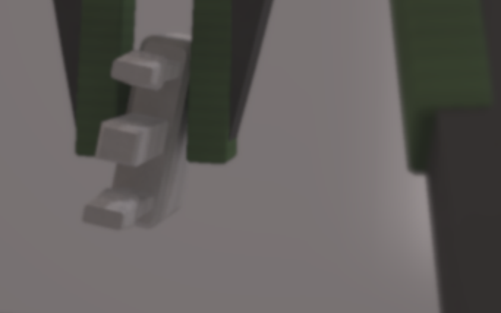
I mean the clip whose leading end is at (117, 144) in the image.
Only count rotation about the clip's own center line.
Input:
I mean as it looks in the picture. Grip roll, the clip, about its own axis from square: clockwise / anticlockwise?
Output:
clockwise
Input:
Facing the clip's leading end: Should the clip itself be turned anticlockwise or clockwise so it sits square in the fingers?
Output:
anticlockwise
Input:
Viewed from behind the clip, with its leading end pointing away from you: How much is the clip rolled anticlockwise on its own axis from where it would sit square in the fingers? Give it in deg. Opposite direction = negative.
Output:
9
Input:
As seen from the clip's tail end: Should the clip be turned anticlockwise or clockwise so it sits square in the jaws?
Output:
clockwise
